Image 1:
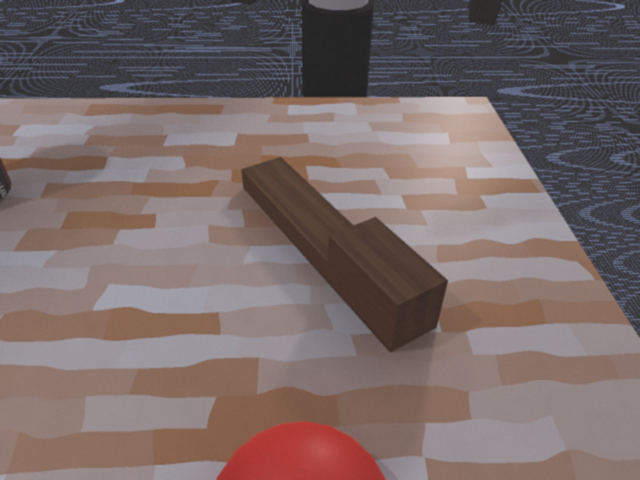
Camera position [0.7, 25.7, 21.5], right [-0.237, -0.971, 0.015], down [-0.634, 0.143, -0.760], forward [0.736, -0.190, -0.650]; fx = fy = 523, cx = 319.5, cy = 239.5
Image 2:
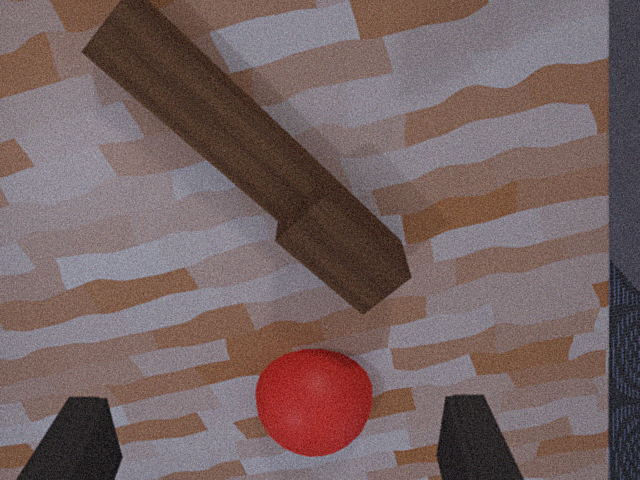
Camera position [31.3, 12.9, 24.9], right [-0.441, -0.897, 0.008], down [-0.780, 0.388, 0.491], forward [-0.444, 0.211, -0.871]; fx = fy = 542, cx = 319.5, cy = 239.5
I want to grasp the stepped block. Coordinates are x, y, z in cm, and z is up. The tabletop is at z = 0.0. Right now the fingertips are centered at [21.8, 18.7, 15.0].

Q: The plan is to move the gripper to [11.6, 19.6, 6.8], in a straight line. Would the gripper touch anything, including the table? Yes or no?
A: No

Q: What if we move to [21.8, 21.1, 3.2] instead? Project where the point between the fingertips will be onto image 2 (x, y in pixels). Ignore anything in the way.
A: [248, 238]

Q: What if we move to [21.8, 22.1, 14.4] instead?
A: [174, 445]

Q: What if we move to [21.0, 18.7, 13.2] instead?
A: [294, 394]

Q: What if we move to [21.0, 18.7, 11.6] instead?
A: [297, 357]
